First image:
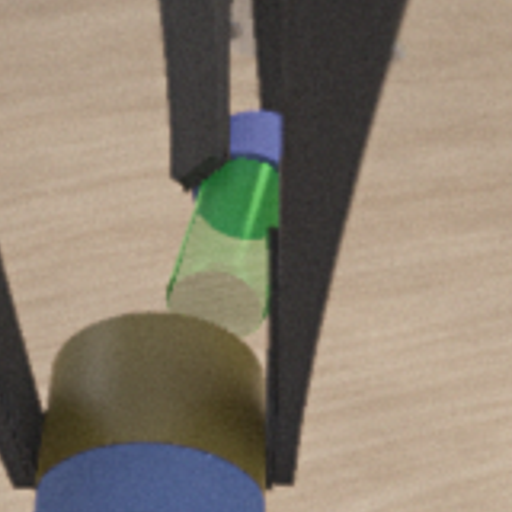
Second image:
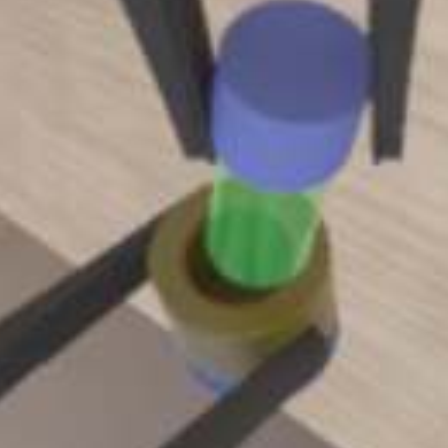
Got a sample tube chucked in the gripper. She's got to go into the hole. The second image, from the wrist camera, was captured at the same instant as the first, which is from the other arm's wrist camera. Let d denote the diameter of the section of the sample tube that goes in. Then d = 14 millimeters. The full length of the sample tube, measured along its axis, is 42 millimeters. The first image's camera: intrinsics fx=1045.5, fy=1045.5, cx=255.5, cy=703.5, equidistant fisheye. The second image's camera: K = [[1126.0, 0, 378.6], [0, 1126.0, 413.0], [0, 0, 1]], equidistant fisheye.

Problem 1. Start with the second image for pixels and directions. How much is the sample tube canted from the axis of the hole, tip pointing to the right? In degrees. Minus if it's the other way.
-11.2
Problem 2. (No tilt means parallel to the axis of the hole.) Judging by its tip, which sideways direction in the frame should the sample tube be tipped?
Right
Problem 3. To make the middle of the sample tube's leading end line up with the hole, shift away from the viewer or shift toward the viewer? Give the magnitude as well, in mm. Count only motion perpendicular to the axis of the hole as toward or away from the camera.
6 mm away
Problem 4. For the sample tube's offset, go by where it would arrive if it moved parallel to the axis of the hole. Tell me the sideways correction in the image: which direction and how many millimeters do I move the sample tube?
Left, 3 mm
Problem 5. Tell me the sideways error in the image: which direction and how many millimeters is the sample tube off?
Right, 3 mm
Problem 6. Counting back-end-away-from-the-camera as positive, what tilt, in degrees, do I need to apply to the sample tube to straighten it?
3.3 degrees
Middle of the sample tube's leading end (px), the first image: [215, 307]
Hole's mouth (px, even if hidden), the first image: [157, 380]
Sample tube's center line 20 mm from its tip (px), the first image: [237, 226]
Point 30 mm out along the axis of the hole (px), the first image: [168, 223]
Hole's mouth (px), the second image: [238, 252]
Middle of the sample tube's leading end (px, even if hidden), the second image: [258, 244]
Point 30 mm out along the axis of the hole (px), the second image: [209, 142]
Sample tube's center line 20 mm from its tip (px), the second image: [274, 168]
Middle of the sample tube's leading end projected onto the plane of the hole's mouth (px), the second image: [267, 284]
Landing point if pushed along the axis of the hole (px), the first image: [212, 378]
